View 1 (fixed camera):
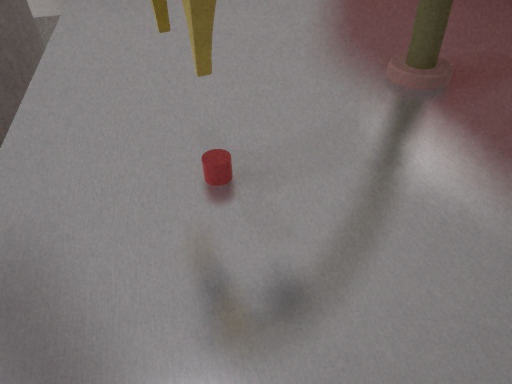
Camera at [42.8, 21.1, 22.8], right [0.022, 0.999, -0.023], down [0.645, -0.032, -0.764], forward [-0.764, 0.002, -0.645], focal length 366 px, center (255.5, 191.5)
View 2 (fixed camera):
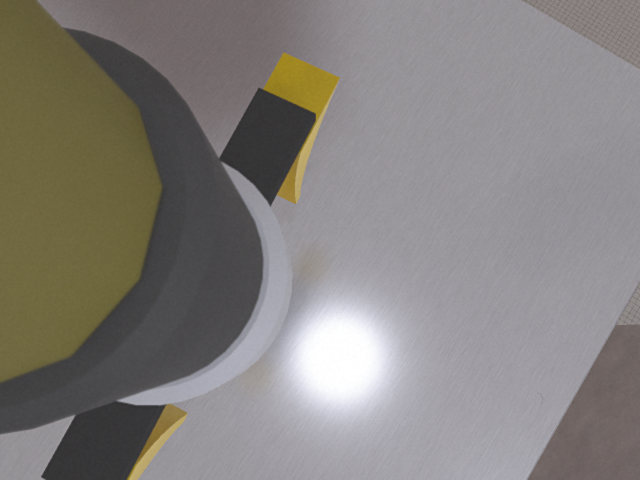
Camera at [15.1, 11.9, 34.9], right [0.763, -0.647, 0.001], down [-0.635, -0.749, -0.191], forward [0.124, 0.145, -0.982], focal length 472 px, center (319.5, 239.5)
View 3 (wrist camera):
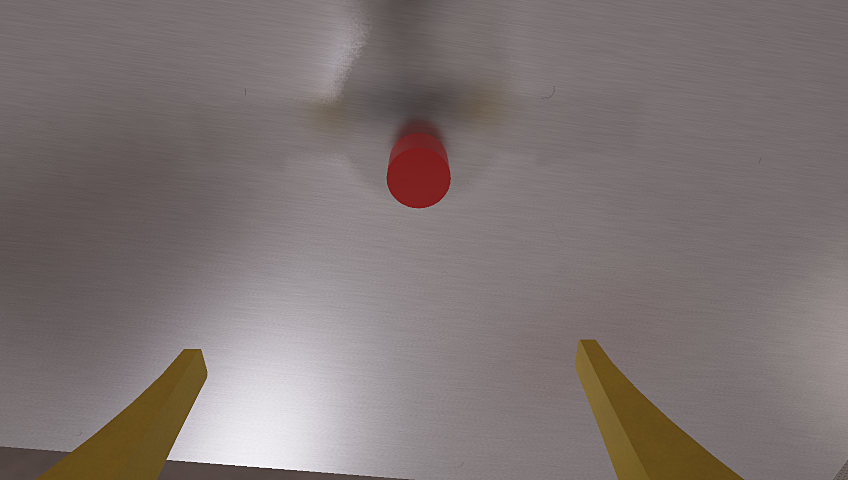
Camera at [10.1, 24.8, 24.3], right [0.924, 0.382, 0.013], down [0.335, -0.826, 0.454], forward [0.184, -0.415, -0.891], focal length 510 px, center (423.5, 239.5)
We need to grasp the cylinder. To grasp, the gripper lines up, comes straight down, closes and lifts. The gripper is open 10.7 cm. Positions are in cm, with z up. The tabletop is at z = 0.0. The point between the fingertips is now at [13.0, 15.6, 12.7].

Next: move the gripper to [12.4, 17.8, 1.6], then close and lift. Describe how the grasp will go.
It's held firmly, and lifts cleanly.
